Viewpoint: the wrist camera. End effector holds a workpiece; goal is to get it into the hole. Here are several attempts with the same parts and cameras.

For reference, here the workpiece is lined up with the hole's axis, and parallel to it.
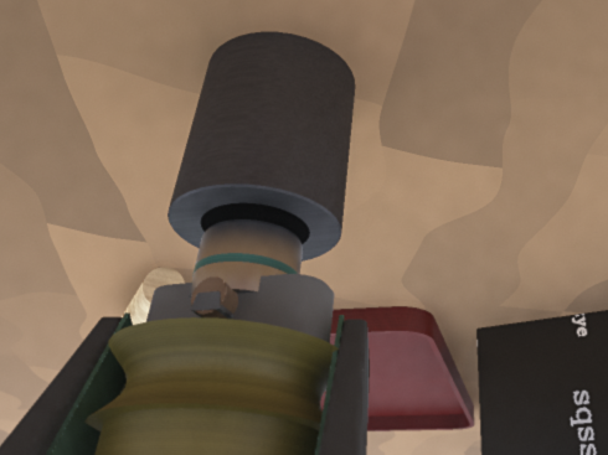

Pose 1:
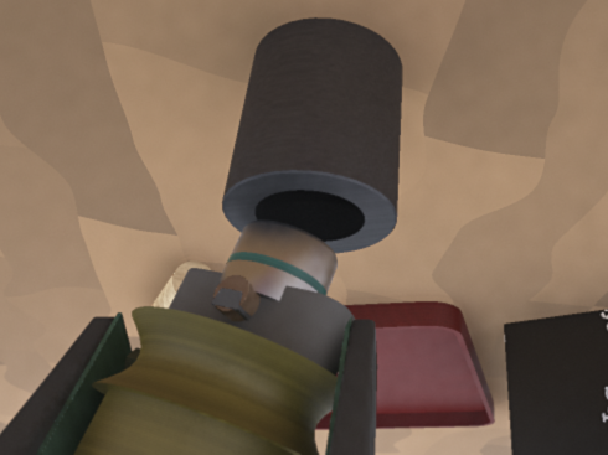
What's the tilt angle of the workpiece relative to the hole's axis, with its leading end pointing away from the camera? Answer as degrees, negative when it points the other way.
-4
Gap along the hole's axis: 4.6 mm

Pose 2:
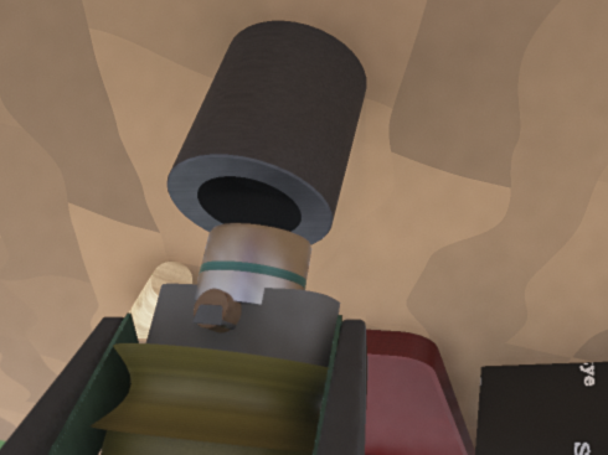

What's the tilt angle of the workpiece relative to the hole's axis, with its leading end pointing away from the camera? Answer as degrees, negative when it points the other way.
-13
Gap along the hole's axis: 7.9 mm

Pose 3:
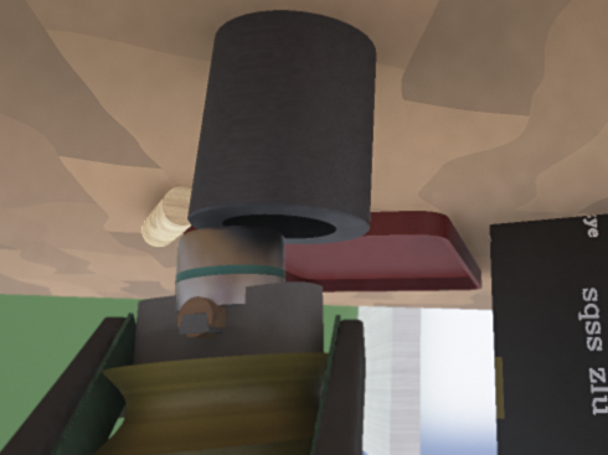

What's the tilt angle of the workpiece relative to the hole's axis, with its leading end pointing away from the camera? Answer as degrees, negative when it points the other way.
+1
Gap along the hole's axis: 2.0 mm
